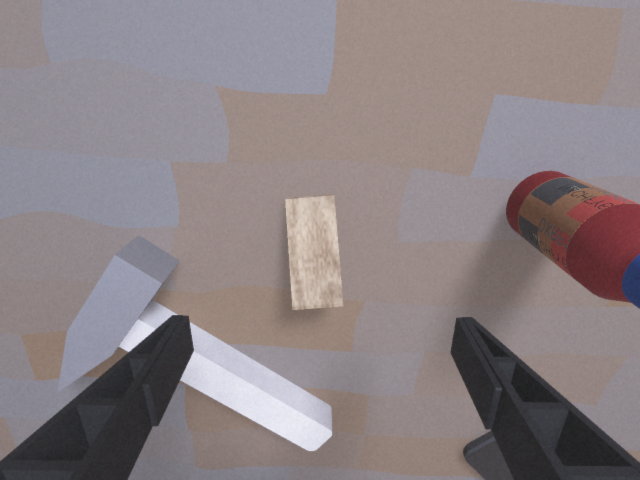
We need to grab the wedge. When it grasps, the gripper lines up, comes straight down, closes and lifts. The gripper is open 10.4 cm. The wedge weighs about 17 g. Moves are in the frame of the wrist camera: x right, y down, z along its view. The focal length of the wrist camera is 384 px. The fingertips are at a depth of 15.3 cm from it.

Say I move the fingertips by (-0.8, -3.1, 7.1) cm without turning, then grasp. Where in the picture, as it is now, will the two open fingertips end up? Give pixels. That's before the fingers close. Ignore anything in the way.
(218, 249) and (396, 250)

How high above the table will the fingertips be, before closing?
0.9 cm

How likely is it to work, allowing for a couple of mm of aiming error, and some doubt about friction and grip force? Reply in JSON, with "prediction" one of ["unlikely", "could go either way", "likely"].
{"prediction": "likely"}
